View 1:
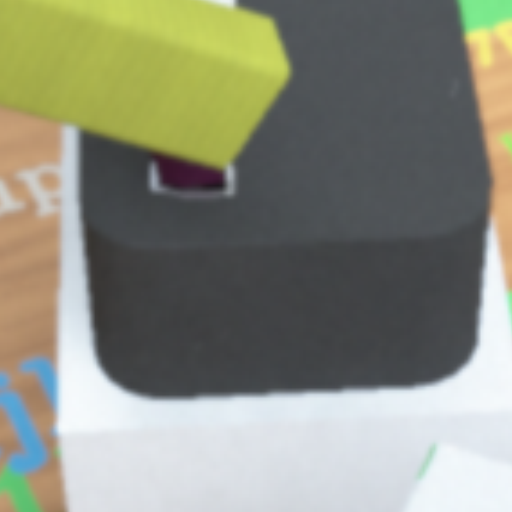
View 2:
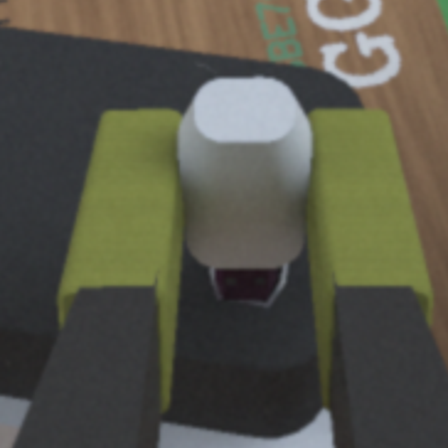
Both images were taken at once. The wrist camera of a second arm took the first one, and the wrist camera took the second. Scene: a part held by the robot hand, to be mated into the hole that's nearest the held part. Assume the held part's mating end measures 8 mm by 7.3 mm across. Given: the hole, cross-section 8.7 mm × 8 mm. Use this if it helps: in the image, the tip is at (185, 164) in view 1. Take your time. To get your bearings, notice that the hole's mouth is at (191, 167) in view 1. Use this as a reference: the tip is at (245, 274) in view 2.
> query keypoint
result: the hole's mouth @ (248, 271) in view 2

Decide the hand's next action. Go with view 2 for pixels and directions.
Turn the part 10 degrees clockwise, as seen from its upper end. Shift the part 0.6 mm away from the camera. Then guide it straight in.
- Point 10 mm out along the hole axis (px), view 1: (188, 100)
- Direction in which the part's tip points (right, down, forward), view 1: [-0.01, 0.69, 0.73]
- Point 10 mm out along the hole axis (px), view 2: (248, 234)
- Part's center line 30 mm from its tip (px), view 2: (244, 151)
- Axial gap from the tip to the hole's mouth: 0.2 mm
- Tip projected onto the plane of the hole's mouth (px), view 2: (245, 275)
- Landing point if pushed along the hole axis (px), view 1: (185, 165)
